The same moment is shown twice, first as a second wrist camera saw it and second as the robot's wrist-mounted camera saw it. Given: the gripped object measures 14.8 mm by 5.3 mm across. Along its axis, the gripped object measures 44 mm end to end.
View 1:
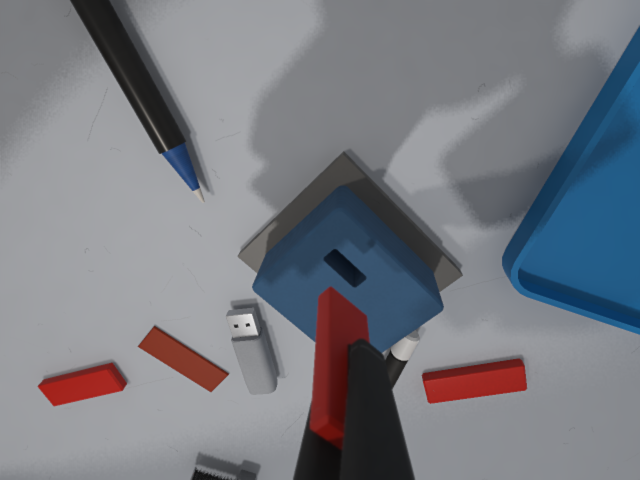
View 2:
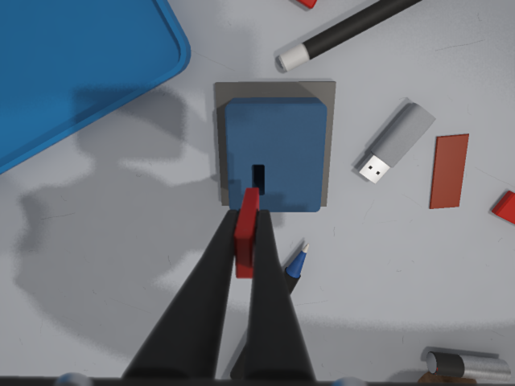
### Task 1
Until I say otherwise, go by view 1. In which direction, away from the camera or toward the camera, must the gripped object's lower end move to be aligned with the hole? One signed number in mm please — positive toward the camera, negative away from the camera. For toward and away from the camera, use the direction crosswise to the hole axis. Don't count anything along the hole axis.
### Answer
-2

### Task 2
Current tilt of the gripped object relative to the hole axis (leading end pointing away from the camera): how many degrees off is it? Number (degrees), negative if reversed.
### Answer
-2

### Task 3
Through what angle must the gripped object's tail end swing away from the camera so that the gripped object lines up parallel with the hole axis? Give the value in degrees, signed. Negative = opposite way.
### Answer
-2
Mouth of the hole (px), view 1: (345, 268)
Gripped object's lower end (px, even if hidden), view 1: (342, 305)
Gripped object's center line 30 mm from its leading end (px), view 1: (344, 387)
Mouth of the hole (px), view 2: (258, 180)
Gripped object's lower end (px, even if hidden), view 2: (252, 203)
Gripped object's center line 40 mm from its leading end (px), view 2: (244, 252)
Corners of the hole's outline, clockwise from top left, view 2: (251, 164), (264, 164), (264, 195), (252, 195)
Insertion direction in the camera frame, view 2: [0.03, -0.38, 0.92]
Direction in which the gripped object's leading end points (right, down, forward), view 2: [0.05, -0.33, 0.94]
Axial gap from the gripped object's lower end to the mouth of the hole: 24 mm
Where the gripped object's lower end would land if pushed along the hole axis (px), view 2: (255, 182)
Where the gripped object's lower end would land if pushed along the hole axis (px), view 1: (345, 263)

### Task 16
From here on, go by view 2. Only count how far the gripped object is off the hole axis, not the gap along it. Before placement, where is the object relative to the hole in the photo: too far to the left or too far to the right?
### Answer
It's too far to the left.

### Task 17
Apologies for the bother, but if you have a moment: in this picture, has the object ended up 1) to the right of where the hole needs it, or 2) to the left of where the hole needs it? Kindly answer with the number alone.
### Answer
2
